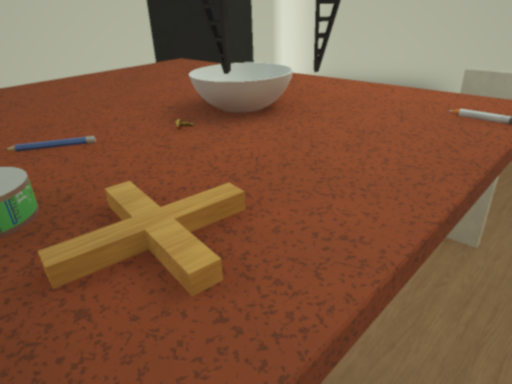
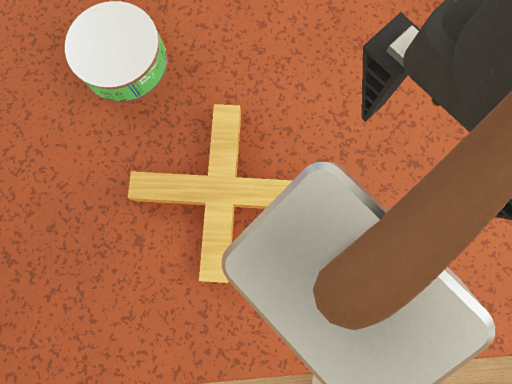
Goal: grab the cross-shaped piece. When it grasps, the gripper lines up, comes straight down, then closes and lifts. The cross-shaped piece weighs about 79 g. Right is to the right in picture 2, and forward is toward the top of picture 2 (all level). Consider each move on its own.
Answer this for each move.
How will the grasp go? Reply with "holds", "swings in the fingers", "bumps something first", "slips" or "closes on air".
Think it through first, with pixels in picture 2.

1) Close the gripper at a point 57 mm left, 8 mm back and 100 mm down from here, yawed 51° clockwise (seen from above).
Open fingertips: [305, 235] and [315, 152]
Their height above the table: 11 mm
Way in: clear.
The fingers overlap it by 7 mm from their tips.
Width at the pads: 24 mm
Once gripped, the pads press on it head-on.
Weight: about 79 g
Center of mass: [221, 191], 78 mm horizontally from the middle of where it's gripped
The pads can hold that.
Answer: holds

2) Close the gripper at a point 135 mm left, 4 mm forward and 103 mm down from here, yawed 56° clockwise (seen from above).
Open fingertips: [214, 221] and [233, 142]
Their height above the table: 8 mm
Way in: a finger hits the cross-shaped piece at [224, 133].
Answer: bumps something first

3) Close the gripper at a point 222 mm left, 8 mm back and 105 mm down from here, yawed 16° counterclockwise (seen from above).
Open fingertips: [96, 173] and [163, 215]
Their height above the table: 6 mm
Way in: clear.
The fingers overlap it by 12 mm from their tips.
They meet a corner or a slope.
That's too steep for friction to hold.
Answer: slips

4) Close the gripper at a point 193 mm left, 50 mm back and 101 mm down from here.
Open fingertips: [130, 209] and [185, 272]
Their height above the table: 10 mm
Way in: a finger hits the cross-shaped piece at [131, 198].
Answer: bumps something first

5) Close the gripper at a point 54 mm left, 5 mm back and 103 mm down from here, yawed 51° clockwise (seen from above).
Open fingertips: [308, 232] and [317, 150]
Their height above the table: 9 mm
Way in: clear.
The fingers overlap it by 10 mm from their tips.
Width at the pads: 24 mm
Once gripped, the pads press on it head-on.
Weight: about 79 g
Center of mass: [221, 191], 79 mm horizontally from the middle of where it's gripped
The pads can hold that.
Answer: holds

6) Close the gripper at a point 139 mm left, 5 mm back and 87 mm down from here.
Open fingertips: [189, 156] and [247, 219]
Their height above the table: 24 mm
Way in: clear.
Between the pads: nothing. They close 6 mm short of it.
Answer: closes on air
